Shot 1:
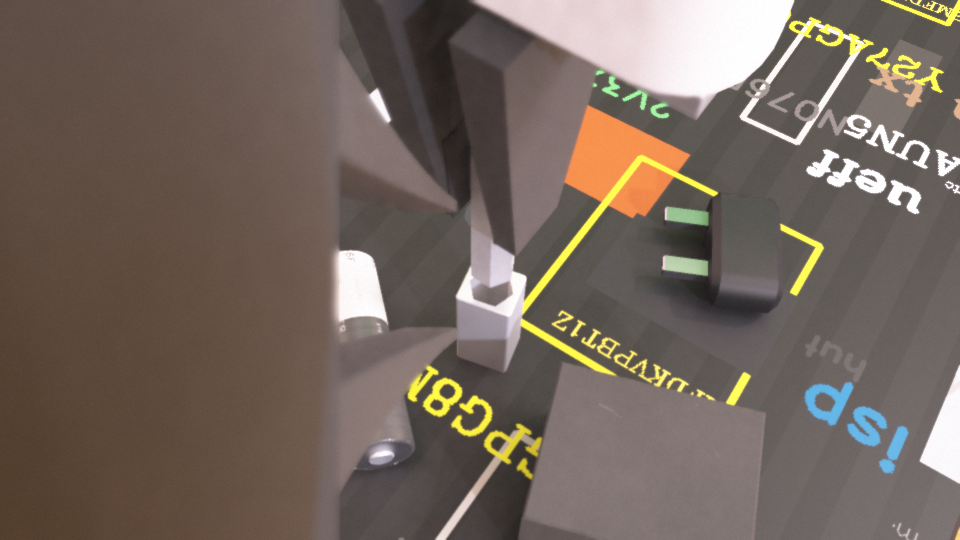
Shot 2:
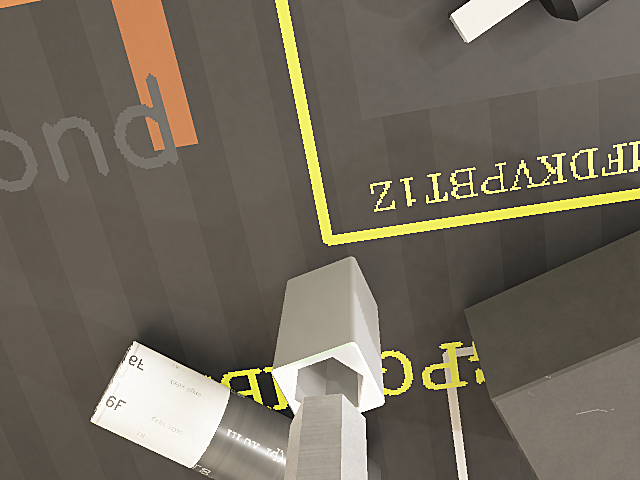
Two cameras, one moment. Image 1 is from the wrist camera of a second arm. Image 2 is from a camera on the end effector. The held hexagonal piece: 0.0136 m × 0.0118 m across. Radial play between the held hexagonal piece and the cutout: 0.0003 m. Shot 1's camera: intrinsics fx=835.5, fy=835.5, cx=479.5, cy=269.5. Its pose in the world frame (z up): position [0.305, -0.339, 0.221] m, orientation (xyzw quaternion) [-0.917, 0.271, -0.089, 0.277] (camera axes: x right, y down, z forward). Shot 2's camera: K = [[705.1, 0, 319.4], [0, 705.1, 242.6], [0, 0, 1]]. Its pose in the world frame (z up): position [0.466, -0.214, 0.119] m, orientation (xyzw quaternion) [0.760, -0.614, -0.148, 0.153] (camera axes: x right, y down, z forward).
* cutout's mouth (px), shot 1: [491, 286]
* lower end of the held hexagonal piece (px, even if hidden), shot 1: [492, 269]
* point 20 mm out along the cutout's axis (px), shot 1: [493, 248]
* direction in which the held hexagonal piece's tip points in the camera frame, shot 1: [-0.01, 0.55, 0.83]
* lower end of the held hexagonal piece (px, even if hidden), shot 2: [327, 419]
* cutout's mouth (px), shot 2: [328, 388]
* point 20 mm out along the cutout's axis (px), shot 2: [325, 461]
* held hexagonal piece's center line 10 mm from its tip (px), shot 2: [326, 457]
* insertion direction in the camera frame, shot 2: [0.04, -0.41, 0.91]
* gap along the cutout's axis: 9.1 mm
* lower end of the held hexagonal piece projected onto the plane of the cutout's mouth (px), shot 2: [329, 388]
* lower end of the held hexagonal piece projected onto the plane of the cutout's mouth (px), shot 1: [491, 286]
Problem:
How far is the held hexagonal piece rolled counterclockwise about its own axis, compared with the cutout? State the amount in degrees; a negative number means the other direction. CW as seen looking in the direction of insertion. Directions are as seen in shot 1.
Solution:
-16
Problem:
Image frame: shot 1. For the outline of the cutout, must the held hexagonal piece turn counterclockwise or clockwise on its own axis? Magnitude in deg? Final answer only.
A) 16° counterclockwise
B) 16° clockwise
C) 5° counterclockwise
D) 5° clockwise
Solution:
A
